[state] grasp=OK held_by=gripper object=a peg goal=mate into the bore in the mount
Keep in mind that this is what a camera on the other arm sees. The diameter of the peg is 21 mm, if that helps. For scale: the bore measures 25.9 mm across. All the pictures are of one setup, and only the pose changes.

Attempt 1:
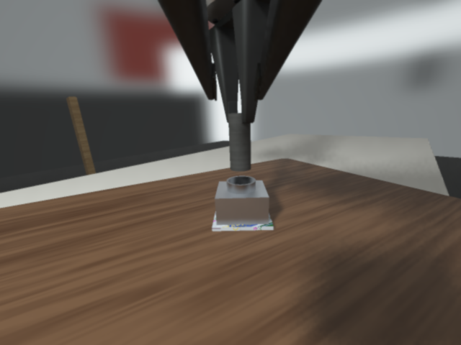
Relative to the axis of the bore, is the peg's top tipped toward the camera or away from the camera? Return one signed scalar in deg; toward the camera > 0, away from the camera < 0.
0
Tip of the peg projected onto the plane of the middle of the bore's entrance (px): (241, 180)
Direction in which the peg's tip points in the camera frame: [0.04, 0.96, 0.28]

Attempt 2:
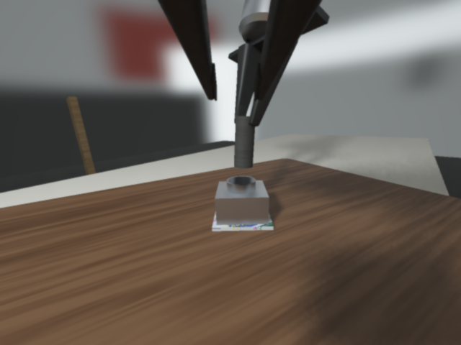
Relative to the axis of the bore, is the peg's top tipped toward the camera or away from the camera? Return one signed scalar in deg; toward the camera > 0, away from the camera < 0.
0
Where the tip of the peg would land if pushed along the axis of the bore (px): (243, 174)
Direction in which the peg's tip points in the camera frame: [-0.03, 0.96, 0.28]

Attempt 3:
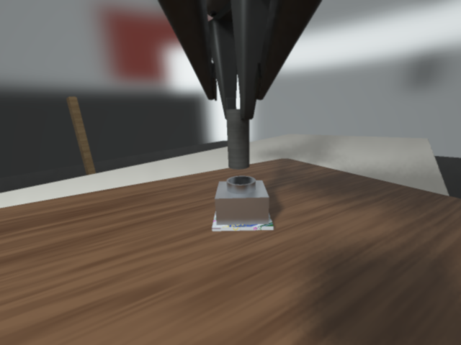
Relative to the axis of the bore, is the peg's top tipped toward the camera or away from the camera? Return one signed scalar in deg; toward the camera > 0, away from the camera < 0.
3
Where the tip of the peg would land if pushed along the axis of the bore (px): (239, 181)
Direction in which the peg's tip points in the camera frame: [0.04, 0.94, 0.34]

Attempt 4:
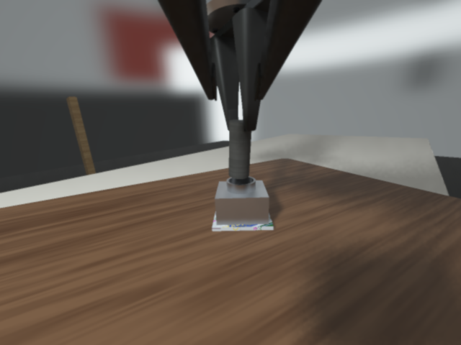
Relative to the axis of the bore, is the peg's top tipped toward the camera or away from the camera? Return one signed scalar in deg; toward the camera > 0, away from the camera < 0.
6
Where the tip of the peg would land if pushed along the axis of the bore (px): (239, 180)
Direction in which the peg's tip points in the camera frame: [-0.01, 0.92, 0.38]

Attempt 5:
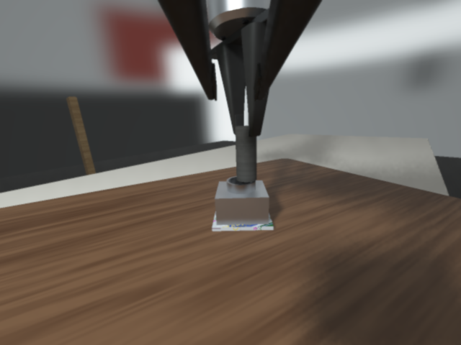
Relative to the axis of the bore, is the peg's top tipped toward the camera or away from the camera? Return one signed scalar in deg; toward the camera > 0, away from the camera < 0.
-1
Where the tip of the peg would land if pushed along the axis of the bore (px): (246, 179)
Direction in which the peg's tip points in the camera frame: [0.04, 0.96, 0.26]

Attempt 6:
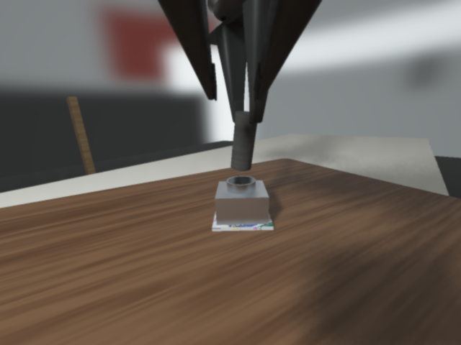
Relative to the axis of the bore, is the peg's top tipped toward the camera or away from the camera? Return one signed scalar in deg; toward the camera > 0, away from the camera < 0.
9
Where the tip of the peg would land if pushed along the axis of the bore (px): (241, 179)
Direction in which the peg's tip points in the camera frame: [-0.08, 0.90, 0.43]

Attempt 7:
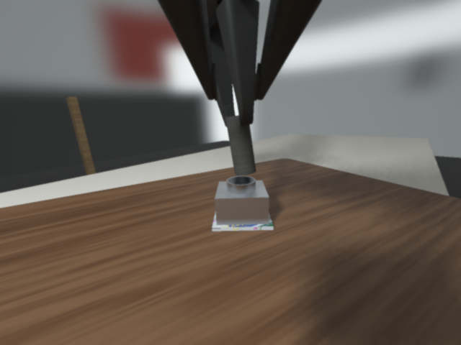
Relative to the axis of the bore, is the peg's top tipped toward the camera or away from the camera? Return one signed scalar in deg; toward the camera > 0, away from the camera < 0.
0
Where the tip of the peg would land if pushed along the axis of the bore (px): (245, 182)
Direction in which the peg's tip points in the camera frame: [0.17, 0.95, 0.27]

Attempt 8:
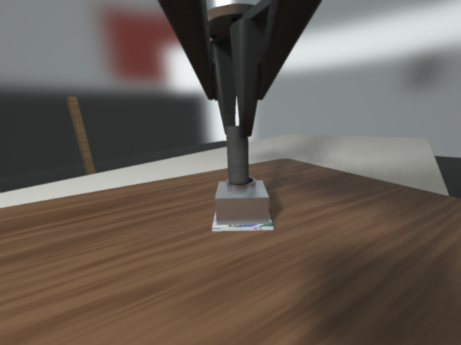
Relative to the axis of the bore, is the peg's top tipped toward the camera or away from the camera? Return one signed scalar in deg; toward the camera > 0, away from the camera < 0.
0
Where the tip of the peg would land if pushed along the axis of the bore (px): (238, 180)
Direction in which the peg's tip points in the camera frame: [0.04, 0.96, 0.28]
